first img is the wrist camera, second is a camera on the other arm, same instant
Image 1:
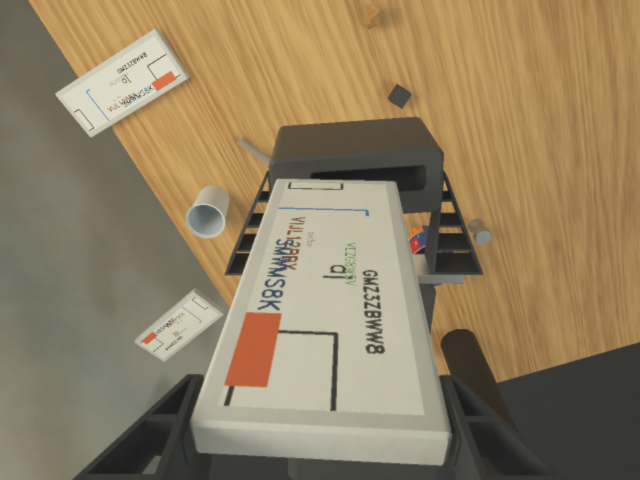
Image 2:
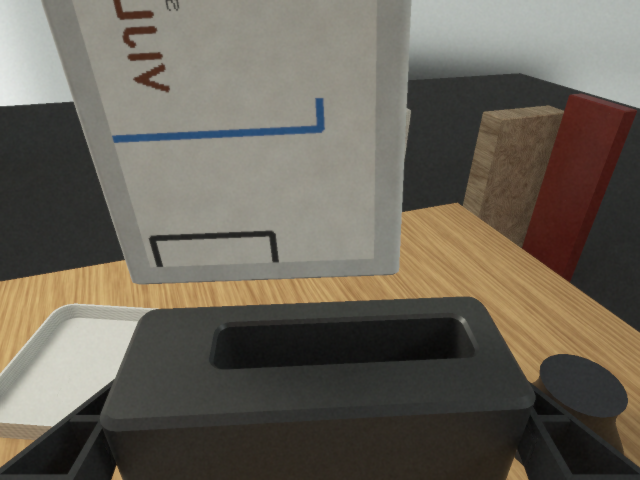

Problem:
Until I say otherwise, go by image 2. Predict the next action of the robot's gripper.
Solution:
Tilt the grasped object's tail end 3.0 deg right, pivoting on its tip. Roll it 4.1 deg counterclockwise, as seen from its tail end. Shift the grasped object 17.1 mm right and 4.3 mm toward the camera. Then guide it straight in.
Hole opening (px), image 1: (368,182)
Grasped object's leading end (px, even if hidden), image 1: (335,189)
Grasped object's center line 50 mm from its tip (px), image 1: (332,243)
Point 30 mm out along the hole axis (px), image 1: (374,208)
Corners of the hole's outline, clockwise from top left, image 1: (309,173), (427,165), (426,190), (311,197)
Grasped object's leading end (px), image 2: (266,268)
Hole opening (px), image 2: (344,339)
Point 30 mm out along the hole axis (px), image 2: (348,226)
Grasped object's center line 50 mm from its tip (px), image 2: (232,15)
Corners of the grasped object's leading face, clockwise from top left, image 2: (150,261), (389,252), (394,274), (137,284)
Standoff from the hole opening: 17.5 mm
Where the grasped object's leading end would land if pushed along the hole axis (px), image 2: (271,328)
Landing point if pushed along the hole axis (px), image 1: (334,175)
